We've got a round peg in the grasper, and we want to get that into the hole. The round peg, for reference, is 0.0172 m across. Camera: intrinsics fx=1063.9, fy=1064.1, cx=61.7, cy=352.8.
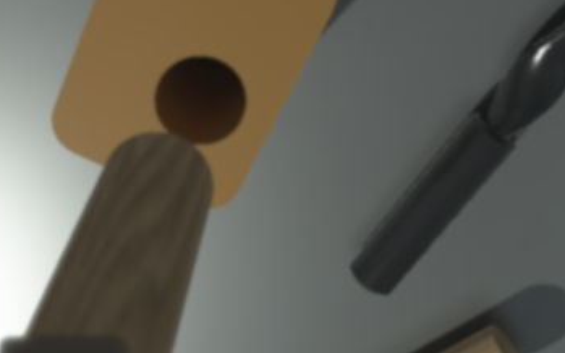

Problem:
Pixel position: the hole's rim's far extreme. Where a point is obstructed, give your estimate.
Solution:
(185, 142)

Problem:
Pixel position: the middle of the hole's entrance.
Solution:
(200, 101)

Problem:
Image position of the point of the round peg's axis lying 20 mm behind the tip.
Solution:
(135, 244)

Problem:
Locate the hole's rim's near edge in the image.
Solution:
(215, 57)

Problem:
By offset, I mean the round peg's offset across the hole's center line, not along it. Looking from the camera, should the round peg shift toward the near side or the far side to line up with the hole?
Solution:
Far side

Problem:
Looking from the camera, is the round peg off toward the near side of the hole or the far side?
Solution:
Near side

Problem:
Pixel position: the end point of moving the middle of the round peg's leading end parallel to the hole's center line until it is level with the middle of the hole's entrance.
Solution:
(191, 89)

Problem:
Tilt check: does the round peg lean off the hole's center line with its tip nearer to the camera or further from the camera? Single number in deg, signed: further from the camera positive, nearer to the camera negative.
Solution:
-1

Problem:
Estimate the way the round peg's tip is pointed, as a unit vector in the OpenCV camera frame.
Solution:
[0.22, -0.54, 0.81]

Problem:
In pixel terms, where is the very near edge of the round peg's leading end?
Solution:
(174, 134)

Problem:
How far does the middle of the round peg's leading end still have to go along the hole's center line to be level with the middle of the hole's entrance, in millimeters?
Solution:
45.0 mm

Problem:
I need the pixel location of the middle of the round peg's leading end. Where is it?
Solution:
(157, 185)

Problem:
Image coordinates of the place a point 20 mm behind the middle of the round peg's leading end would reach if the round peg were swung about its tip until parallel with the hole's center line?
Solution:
(136, 243)

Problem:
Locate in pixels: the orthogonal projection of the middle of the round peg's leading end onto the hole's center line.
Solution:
(167, 199)
